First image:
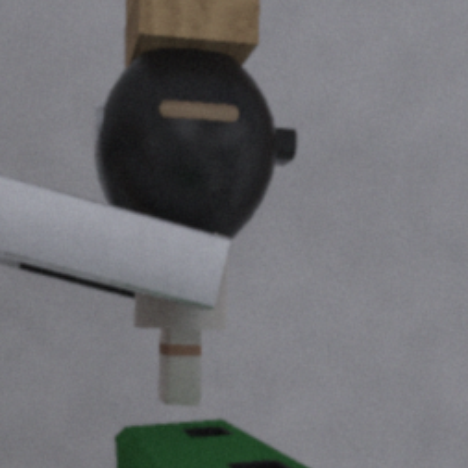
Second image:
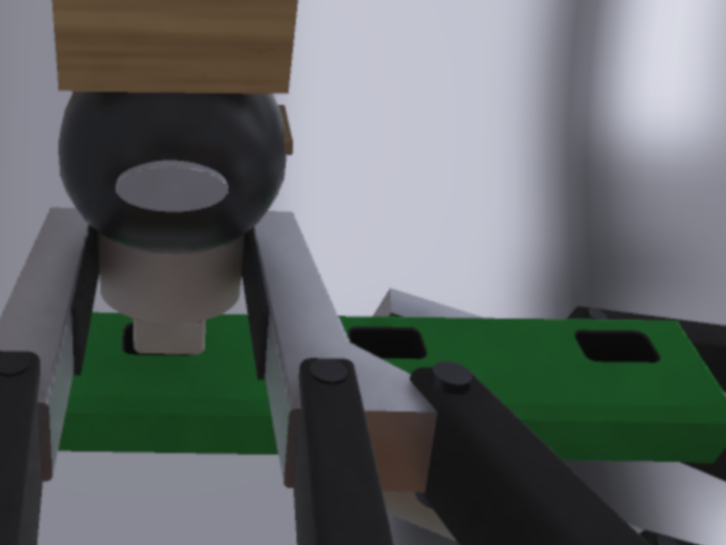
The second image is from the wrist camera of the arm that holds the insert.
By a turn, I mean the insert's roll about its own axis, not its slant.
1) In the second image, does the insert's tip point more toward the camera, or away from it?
Away
